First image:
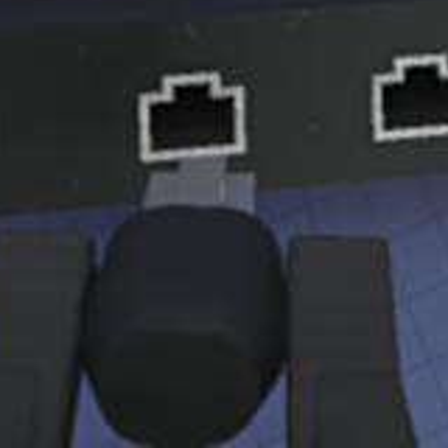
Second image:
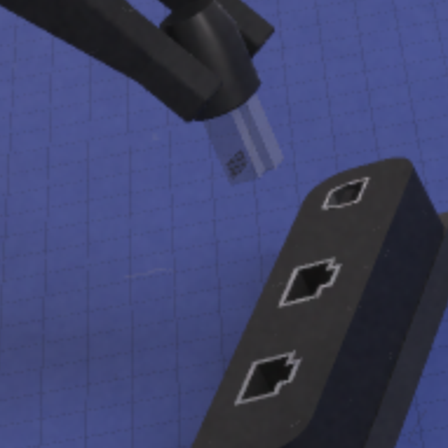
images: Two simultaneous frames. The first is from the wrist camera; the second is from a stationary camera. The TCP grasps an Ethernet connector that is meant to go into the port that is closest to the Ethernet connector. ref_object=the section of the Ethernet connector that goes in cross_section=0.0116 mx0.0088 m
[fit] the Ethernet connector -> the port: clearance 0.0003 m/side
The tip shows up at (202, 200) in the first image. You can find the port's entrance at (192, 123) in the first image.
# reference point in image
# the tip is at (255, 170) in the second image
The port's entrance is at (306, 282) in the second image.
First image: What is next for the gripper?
Swing the Ethernet connector's tail end 8 degrees right, pivoting on its tip. Twist it 3 degrees counterclockwise, as seen from its tail end. Move the Ethernet connector 0.8 mm right and 1.2 mm away from the camera. Then push it straight in.
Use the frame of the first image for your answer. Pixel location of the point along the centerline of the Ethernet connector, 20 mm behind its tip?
(190, 293)
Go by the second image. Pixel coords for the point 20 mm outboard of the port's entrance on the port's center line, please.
(264, 201)
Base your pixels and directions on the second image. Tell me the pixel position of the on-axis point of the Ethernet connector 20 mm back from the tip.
(216, 79)
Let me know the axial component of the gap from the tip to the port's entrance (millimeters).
26.5
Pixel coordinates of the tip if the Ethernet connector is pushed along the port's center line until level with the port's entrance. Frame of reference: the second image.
(312, 278)
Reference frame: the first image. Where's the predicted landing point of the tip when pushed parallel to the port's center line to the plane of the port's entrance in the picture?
(185, 116)
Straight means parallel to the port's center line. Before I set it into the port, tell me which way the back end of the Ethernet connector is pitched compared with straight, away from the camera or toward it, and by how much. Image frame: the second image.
Away from the camera by 8°
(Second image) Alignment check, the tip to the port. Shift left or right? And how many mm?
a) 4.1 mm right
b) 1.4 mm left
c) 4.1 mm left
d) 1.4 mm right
b
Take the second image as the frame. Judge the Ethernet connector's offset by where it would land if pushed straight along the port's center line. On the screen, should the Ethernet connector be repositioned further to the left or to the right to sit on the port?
It should be repositioned further to the left.
